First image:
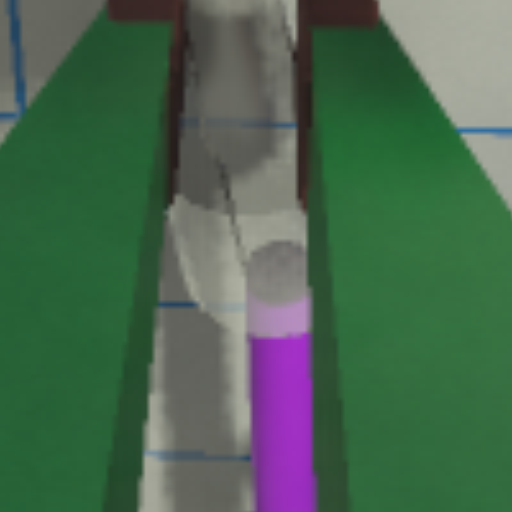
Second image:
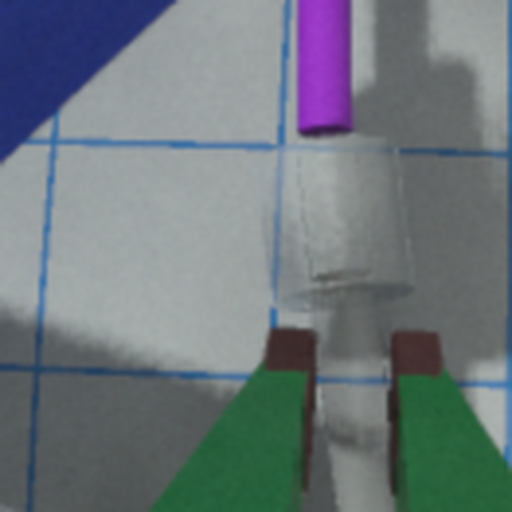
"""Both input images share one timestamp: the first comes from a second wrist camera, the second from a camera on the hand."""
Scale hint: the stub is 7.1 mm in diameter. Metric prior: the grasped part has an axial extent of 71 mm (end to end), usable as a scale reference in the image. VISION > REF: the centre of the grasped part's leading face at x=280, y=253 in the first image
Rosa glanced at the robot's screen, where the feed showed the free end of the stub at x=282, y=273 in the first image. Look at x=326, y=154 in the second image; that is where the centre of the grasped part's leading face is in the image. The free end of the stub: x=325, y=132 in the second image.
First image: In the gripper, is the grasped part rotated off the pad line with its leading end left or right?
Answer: Right
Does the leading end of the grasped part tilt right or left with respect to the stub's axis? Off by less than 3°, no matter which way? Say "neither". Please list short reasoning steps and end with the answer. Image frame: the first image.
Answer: Leading end at x=280, y=253
30 mm back along its center line: x=239, y=43
If it were straight, that would be at x=276, y=42
The difference has a component of 37.3 px left
At about 12.19 px/mm, that's 37.3 / 12.19 = 3.1 mm
Its tail end leans asin(3.1 / 30) = 6° that way, so its leading end points right
Answer: Right
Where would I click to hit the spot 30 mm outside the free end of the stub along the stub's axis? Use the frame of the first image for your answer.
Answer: x=278, y=66
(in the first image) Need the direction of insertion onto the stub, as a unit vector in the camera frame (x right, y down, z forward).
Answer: [0.02, 0.71, 0.70]
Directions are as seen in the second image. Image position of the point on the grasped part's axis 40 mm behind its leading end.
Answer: x=363, y=466
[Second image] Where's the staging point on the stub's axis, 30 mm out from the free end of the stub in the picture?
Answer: x=327, y=365
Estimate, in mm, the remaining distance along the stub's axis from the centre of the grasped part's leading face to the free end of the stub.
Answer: 2.9 mm
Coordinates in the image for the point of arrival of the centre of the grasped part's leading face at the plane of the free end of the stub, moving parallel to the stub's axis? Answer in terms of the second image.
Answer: x=326, y=133
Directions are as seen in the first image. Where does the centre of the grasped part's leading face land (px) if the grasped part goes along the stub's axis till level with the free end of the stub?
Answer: x=281, y=271
